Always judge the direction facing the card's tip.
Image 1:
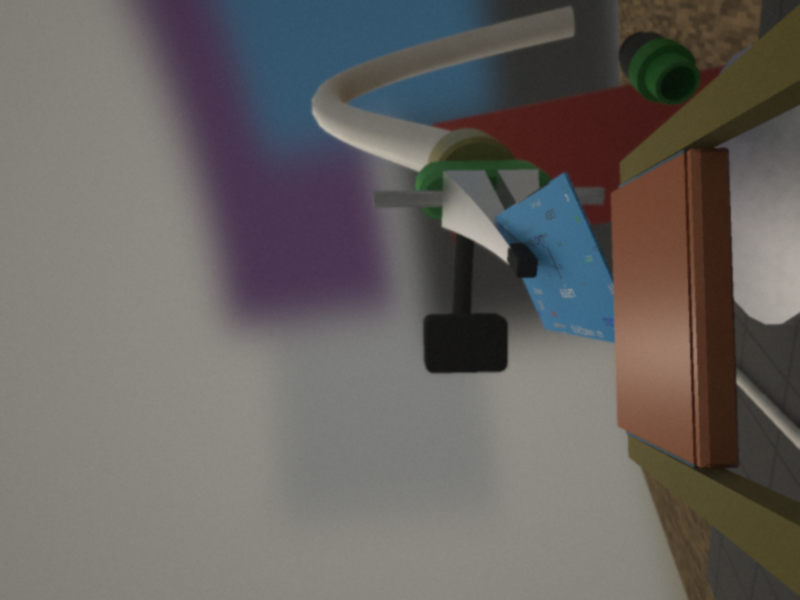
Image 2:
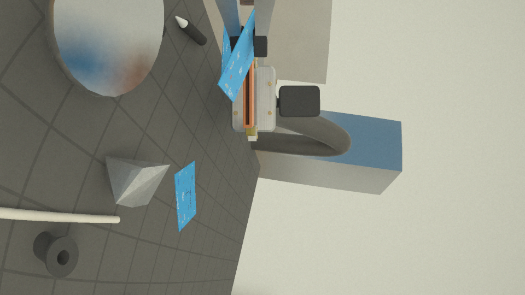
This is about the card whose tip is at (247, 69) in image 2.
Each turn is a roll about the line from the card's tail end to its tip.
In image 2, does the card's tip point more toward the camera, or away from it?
away
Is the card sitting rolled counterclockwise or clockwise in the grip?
counterclockwise
